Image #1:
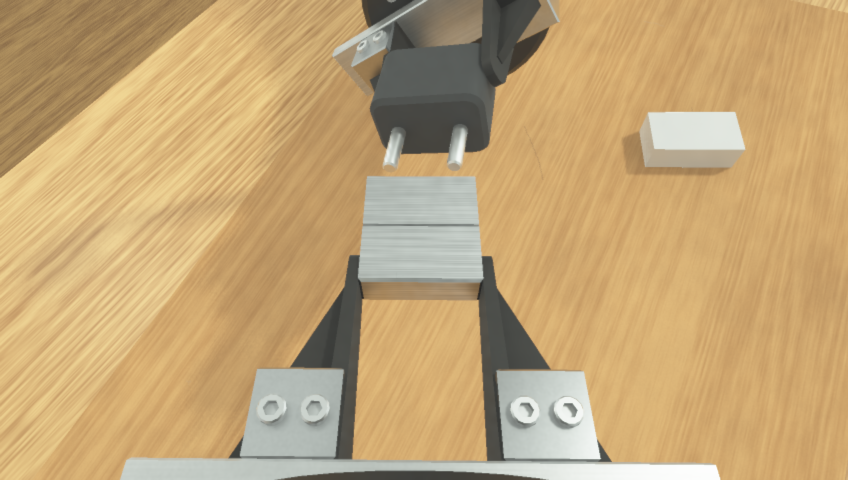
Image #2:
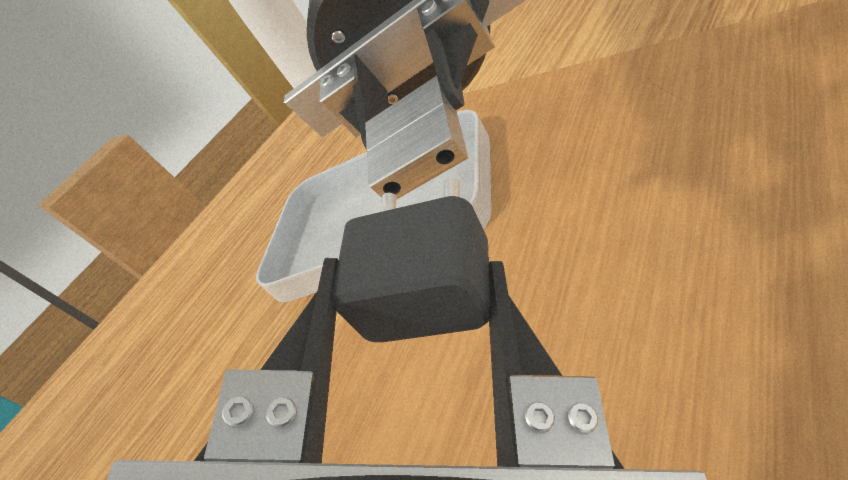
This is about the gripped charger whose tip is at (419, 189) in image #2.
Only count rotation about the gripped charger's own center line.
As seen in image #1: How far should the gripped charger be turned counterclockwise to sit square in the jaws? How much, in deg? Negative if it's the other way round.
23.2
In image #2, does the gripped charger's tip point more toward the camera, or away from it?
away
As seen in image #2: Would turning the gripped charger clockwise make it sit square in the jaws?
yes
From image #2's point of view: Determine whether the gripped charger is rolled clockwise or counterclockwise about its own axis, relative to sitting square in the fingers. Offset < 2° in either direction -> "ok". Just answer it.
counterclockwise
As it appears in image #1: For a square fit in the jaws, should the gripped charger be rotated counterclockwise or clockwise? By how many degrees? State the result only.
counterclockwise, 23.2°
